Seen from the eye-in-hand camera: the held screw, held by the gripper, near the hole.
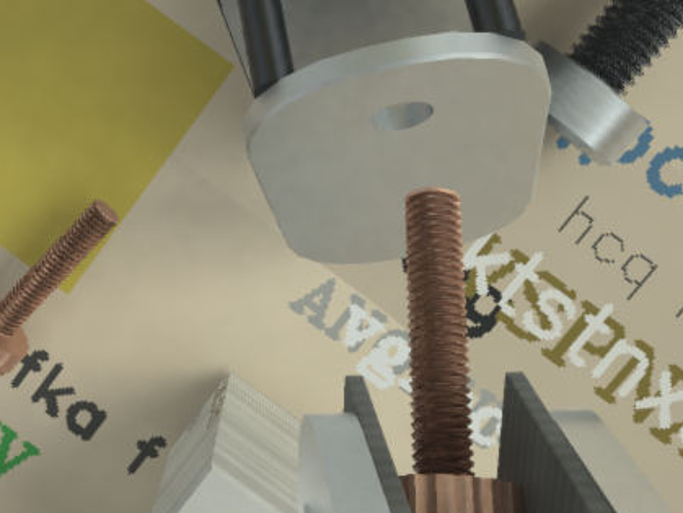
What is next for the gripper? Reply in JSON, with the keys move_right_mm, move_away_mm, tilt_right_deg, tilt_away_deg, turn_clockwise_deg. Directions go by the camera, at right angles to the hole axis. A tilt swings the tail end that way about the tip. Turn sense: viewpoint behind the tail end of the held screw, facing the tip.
{"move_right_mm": -1.2, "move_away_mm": 2.5, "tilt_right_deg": 10, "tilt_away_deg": 4, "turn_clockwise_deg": 0}
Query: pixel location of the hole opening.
(401, 116)
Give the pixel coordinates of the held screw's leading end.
(432, 197)
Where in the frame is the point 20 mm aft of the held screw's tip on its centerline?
(439, 383)
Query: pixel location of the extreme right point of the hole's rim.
(433, 109)
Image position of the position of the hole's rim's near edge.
(398, 103)
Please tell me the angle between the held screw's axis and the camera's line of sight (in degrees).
66.3
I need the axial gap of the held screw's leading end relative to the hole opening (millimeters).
11.2
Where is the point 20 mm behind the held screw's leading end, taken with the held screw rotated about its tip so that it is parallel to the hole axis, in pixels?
(477, 383)
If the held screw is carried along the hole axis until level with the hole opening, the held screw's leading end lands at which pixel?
(409, 105)
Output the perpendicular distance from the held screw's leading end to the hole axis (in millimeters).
2.8
